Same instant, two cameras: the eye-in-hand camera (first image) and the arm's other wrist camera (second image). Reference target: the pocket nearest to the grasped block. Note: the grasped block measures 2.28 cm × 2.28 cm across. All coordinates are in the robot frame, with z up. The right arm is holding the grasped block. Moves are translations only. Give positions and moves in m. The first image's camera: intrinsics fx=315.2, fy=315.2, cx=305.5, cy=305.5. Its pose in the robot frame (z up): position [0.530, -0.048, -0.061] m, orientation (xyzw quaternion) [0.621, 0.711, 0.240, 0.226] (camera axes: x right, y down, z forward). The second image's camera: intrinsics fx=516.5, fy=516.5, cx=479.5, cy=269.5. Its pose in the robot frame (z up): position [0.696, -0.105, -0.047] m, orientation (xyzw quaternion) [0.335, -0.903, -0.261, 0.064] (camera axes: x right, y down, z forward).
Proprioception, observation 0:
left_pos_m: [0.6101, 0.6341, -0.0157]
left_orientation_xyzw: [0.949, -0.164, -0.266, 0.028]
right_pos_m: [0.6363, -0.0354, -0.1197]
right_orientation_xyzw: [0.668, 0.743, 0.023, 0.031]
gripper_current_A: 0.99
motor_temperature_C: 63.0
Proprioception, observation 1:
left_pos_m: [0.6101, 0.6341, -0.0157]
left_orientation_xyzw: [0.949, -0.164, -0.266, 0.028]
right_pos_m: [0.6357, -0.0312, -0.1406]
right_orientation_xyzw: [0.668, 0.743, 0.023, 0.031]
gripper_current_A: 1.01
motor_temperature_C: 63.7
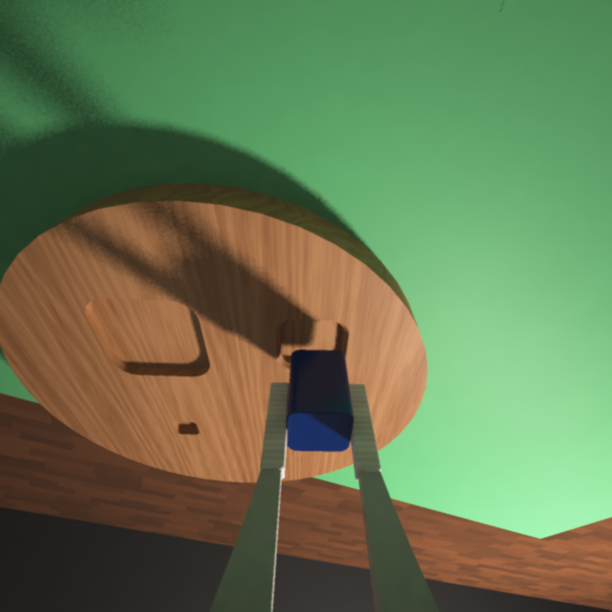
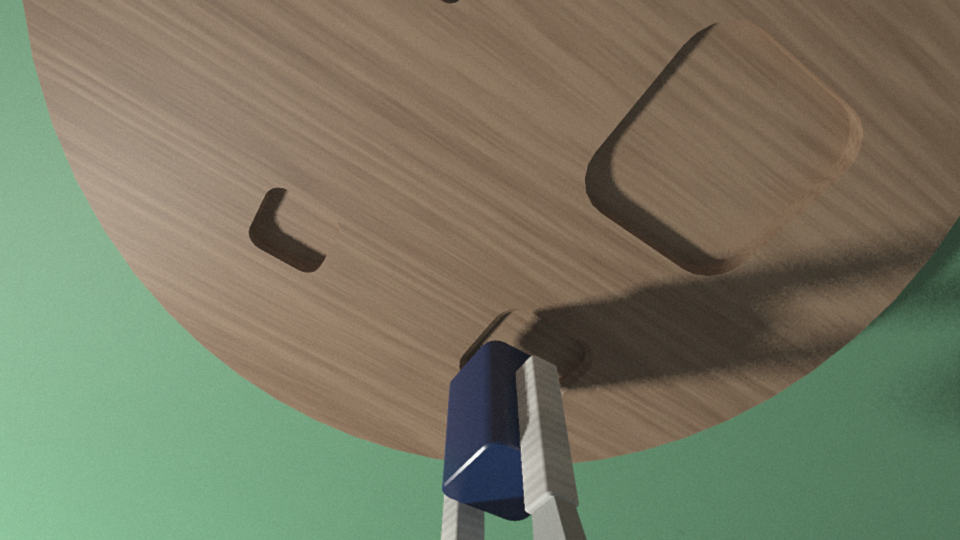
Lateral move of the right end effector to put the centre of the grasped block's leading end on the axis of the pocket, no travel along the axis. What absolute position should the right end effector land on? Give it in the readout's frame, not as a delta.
[0.6305, -0.0345, -0.1406]
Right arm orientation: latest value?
[0.668, 0.743, 0.023, 0.031]
